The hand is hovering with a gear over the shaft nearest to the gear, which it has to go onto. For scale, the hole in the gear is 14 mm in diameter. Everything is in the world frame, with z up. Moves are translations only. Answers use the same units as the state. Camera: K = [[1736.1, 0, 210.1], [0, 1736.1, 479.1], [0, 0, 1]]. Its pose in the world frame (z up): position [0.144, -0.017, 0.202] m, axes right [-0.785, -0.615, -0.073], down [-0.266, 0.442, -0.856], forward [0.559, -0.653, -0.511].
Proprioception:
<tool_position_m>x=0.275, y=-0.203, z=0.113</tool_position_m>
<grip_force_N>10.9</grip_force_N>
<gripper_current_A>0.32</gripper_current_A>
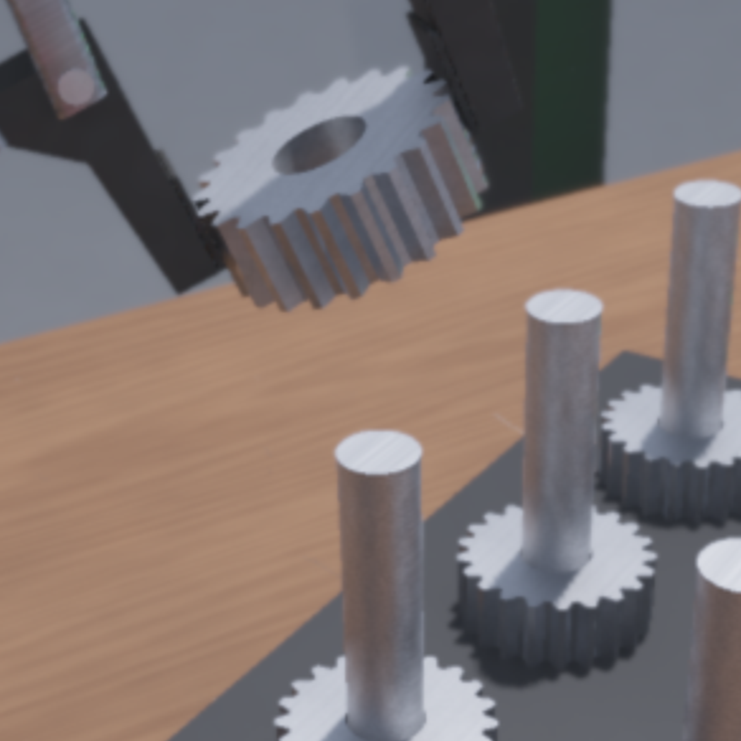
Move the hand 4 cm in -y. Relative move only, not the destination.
x=0.000, y=-0.040, z=0.000
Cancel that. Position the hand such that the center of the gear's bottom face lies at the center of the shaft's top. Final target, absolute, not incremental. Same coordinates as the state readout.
x=0.278, y=-0.211, z=0.072
